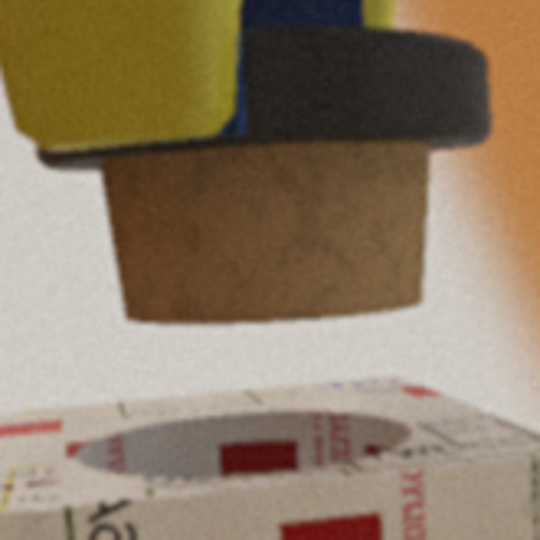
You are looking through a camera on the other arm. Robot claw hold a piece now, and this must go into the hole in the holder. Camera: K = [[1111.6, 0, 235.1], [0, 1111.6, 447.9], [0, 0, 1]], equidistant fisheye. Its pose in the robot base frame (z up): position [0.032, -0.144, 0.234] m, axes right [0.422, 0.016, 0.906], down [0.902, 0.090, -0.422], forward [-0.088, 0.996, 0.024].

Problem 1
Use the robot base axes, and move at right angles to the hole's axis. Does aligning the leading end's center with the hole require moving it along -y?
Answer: Yes
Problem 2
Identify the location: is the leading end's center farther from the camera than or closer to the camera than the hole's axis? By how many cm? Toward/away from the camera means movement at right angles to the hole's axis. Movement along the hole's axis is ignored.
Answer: Farther, 0.53 cm
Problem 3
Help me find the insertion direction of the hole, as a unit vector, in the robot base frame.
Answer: [0.90, 0.28, -0.34]
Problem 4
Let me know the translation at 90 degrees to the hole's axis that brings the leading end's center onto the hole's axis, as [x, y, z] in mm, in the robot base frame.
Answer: [-0.1, -5.0, -4.2]
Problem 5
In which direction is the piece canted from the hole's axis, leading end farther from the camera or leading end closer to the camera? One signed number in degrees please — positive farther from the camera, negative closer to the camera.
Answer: +1
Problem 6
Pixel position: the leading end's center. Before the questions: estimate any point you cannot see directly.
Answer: (273, 307)
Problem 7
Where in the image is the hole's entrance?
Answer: (243, 439)
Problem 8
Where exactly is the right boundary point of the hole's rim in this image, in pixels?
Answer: (409, 428)
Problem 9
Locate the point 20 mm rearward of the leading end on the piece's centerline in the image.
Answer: (261, 105)
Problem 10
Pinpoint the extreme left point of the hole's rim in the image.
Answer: (77, 451)
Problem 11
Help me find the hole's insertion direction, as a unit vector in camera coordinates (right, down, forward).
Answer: [0.07, 0.98, 0.19]
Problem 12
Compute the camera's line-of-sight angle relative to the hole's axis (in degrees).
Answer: 79°
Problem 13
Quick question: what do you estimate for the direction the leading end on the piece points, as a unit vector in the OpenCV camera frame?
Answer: [0.06, 0.98, 0.21]
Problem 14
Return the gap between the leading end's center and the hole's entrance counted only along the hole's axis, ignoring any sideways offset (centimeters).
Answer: 1.20 cm
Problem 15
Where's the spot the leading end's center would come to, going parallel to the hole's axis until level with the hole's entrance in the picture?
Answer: (281, 427)
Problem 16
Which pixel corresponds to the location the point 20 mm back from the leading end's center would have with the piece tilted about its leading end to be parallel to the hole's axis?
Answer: (259, 106)
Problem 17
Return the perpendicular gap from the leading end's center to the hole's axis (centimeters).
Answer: 0.65 cm
